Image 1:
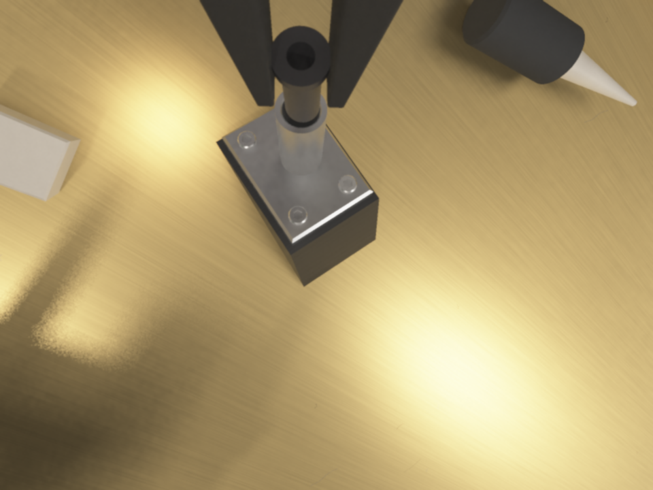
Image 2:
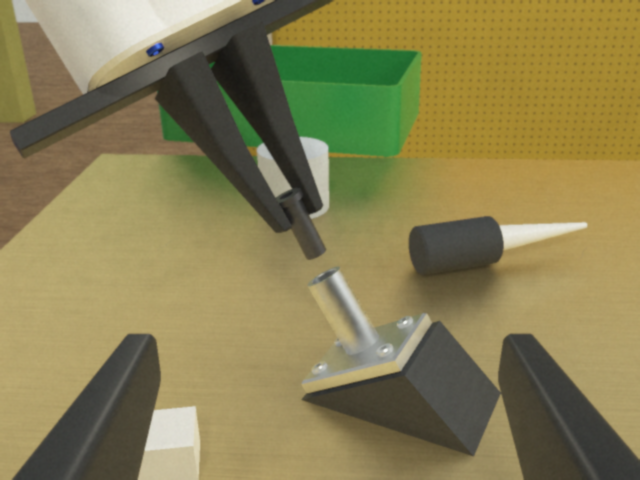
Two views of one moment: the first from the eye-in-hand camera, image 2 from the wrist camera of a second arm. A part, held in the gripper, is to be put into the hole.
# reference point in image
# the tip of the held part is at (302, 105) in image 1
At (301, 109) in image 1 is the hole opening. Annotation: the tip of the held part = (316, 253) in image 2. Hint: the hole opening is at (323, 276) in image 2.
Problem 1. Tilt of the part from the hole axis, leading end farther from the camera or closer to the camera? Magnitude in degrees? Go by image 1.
Farther, 10 deg
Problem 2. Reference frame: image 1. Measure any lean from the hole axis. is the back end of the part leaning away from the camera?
no
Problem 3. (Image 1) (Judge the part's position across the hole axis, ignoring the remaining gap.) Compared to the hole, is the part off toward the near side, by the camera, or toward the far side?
Toward the near side, 3.8 mm.
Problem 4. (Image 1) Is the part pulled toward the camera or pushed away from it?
pulled
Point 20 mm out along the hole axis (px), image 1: (300, 52)
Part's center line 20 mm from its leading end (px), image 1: (300, 59)
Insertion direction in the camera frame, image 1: [-0.06, 0.20, 0.98]
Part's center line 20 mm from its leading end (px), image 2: (288, 199)
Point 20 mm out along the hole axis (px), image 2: (293, 222)
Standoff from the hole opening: 8.3 mm
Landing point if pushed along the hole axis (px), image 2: (329, 276)
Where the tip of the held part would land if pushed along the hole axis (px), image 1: (302, 124)
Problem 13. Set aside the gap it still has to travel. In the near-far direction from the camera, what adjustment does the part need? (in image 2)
Move it farther from the camera.
